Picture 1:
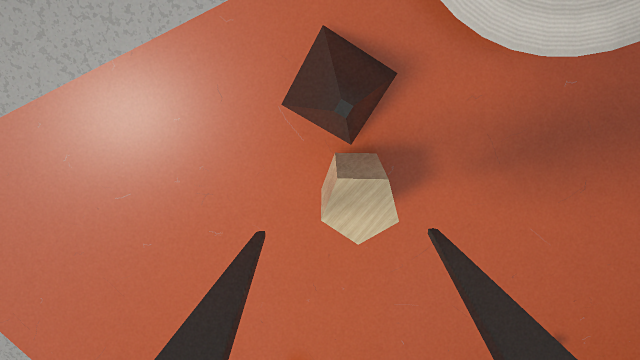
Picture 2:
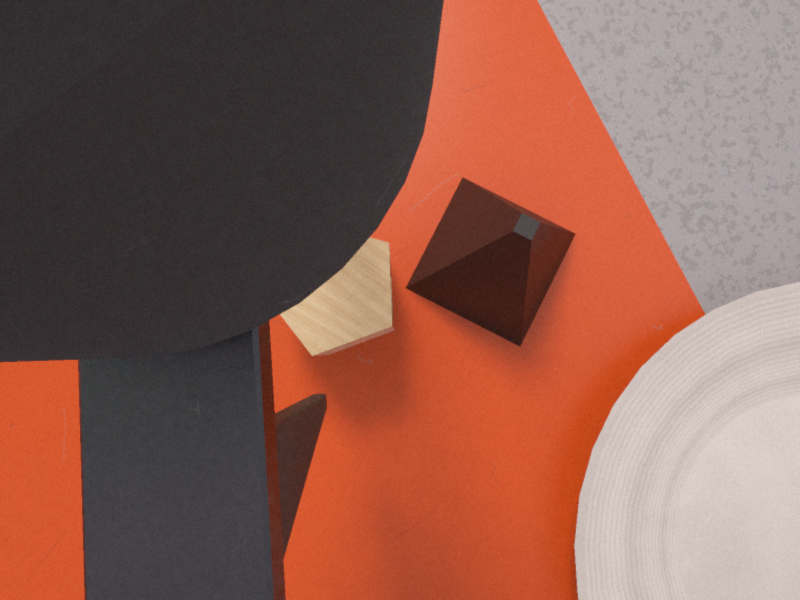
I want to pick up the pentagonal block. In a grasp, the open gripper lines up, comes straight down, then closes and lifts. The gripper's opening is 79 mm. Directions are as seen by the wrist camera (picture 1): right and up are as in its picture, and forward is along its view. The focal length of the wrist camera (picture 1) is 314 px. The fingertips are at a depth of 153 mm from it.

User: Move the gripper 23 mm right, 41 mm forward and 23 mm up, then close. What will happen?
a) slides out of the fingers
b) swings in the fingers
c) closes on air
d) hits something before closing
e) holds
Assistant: e

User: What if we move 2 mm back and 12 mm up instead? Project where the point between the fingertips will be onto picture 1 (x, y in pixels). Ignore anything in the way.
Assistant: (346, 208)

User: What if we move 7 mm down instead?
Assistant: (346, 247)

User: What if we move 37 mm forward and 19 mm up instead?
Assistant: (341, 190)

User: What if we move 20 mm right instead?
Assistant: (386, 232)

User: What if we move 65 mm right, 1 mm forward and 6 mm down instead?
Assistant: (477, 244)

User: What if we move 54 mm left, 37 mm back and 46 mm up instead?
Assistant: (207, 125)

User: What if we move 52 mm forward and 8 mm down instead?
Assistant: (339, 231)
